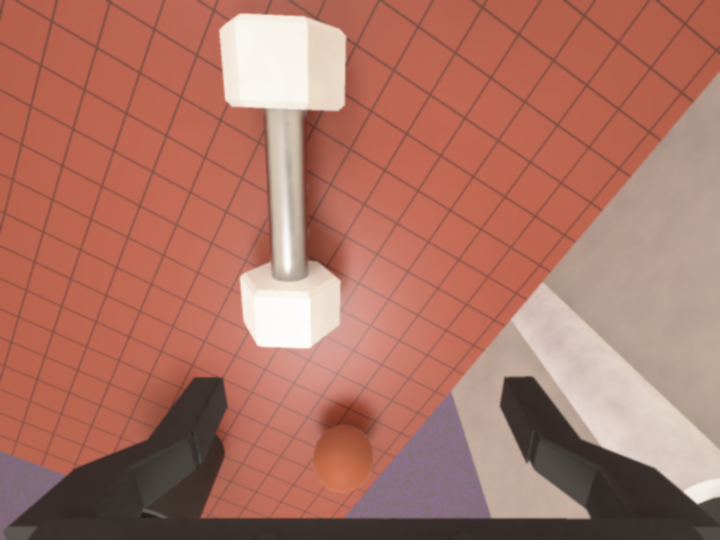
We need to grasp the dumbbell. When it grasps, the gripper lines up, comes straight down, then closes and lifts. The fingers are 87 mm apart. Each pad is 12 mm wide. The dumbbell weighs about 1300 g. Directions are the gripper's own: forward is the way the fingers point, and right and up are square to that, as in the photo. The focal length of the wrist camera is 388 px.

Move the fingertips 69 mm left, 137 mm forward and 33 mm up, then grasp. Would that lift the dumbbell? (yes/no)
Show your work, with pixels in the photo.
Open fingertips: [178, 197] and [320, 197]
Their height above the table: 25 mm
Way in: clear.
The fingers overlap it by 15 mm from their tips.
Width at the pads: 23 mm
Once gripped, the pads press on it head-on.
Weight: about 1300 g
Center of mass: [287, 198], 0 mm horizontally from the middle of where it's gripped
The pads can hold that.
Answer: yes
